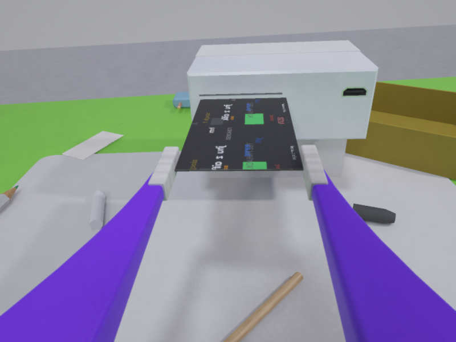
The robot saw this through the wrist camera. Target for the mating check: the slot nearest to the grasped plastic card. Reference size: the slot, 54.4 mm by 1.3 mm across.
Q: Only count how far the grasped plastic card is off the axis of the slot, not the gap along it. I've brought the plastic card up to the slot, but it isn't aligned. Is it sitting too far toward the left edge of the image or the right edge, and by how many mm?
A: The right edge, 1.8 mm
